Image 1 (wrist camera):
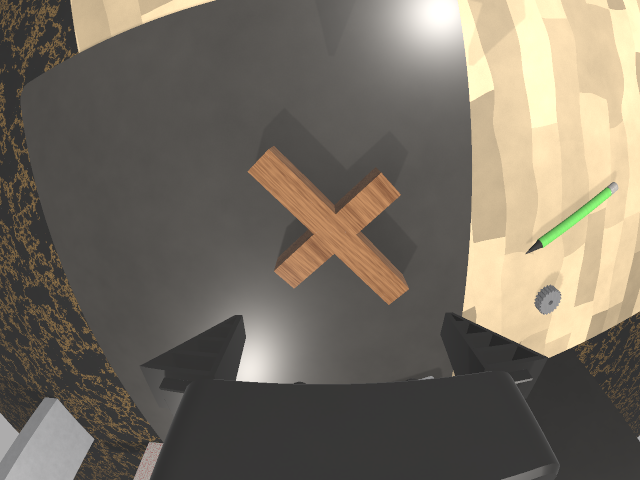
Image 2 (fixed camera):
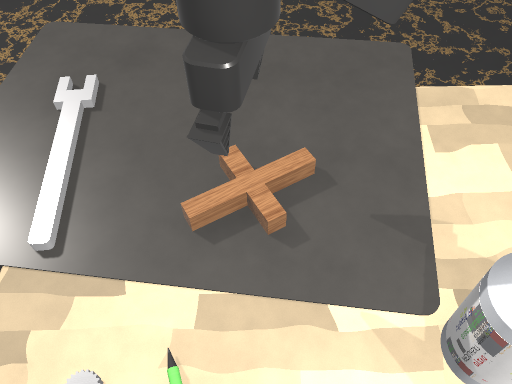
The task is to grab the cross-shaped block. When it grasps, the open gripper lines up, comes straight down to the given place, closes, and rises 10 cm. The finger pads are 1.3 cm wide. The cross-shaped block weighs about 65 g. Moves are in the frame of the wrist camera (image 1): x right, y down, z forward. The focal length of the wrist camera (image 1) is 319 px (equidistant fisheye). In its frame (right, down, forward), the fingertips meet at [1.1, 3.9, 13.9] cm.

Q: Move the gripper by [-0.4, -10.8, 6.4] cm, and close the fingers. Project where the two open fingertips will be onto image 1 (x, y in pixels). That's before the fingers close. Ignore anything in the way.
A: [261, 137] and [399, 137]

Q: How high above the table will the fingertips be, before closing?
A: 1.4 cm

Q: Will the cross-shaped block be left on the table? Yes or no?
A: Yes
